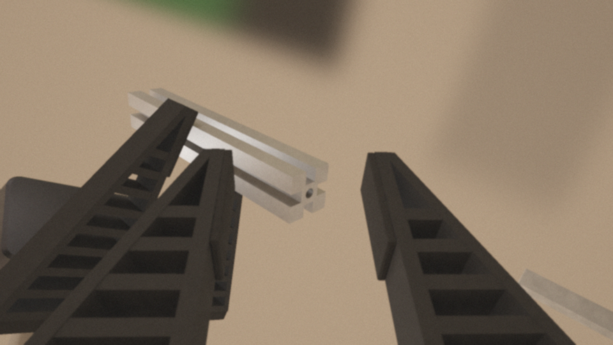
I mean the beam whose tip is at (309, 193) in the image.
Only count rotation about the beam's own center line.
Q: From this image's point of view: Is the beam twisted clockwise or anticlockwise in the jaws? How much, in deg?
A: Anticlockwise, 30 degrees

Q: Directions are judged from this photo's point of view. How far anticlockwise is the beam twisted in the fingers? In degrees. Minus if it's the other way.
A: 30

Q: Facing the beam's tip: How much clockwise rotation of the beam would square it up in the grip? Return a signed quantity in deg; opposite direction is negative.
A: 30
